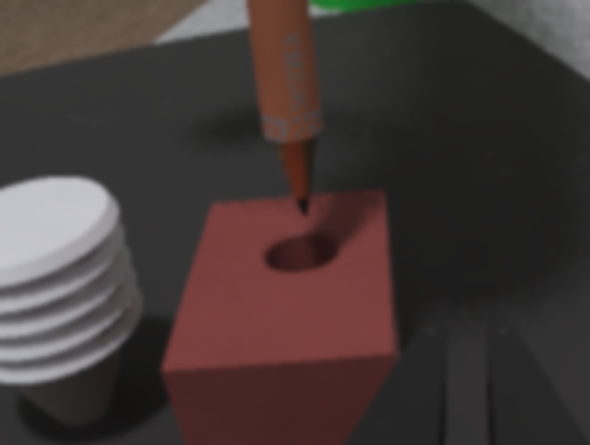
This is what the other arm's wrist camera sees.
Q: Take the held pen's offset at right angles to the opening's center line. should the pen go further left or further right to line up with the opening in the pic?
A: further left

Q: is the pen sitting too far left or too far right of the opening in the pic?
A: too far right

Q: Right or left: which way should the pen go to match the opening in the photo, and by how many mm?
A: Left, 1.7 mm

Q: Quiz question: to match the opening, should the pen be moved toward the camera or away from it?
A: Away from it
